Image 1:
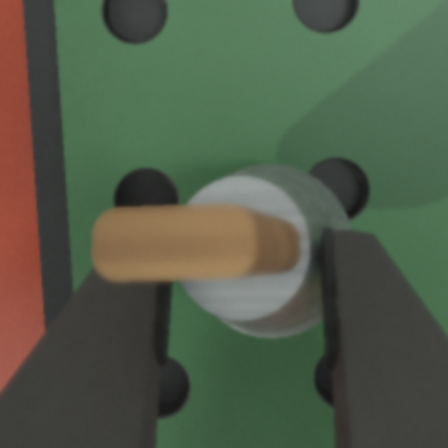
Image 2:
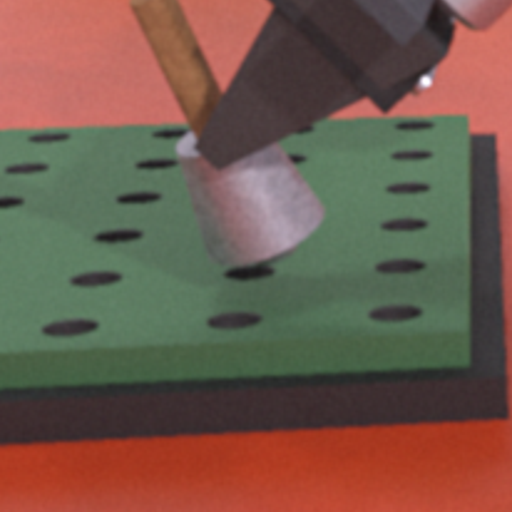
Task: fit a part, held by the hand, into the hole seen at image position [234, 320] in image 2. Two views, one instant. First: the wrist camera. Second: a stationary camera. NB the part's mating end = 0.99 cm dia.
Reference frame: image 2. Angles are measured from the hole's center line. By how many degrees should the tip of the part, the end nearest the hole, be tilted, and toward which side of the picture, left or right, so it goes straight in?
18° to the left
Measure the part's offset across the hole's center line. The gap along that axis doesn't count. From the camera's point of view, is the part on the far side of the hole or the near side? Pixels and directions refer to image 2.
The far side
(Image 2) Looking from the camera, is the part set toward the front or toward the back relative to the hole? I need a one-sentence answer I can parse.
It is set toward the back.
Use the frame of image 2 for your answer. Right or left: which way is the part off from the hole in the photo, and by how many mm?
Right, 9.6 mm
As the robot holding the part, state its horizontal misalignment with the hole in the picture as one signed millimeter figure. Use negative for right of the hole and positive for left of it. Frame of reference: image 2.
-9.6 mm
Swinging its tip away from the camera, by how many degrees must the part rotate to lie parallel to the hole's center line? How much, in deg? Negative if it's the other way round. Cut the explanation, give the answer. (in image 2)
-8
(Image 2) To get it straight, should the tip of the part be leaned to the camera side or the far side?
Lean it 8° to the camera side.
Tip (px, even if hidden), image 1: (274, 249)
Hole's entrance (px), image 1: (146, 200)
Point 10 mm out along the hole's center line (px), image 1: (138, 215)
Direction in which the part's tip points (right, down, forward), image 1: [0.21, 0.25, 0.95]
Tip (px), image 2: (276, 253)
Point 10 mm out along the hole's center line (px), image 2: (228, 272)
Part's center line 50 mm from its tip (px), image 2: (169, 34)
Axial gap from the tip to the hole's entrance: 7.2 mm
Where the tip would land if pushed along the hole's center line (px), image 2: (279, 286)
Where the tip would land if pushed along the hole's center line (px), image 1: (273, 236)
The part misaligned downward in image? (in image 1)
Yes
